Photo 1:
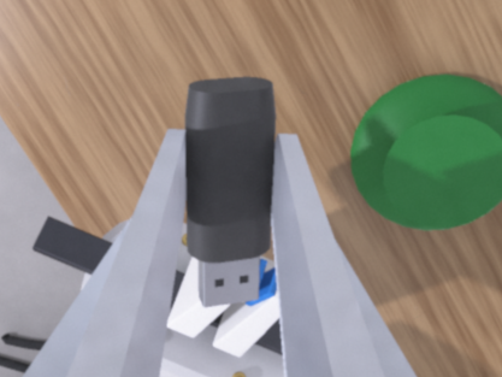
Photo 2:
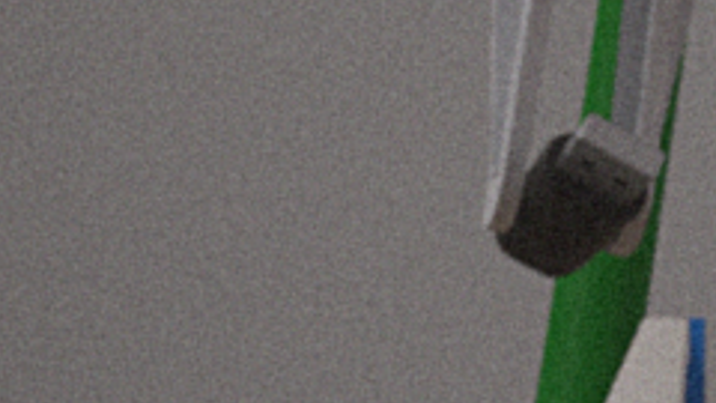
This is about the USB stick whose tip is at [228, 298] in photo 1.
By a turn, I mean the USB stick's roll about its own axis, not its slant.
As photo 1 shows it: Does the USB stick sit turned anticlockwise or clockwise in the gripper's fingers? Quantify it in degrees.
18° anticlockwise
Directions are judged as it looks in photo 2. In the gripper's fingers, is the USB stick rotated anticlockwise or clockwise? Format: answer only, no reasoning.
Clockwise
